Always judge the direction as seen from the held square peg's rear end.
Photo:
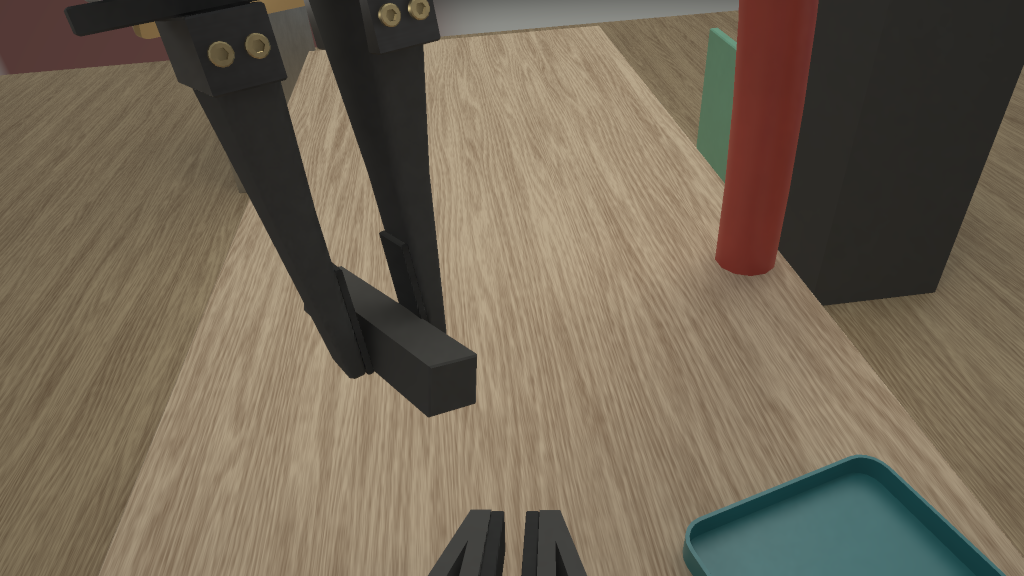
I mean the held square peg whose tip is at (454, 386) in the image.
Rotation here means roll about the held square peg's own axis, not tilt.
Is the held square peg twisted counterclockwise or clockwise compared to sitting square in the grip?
Counterclockwise
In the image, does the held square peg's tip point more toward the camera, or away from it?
Toward
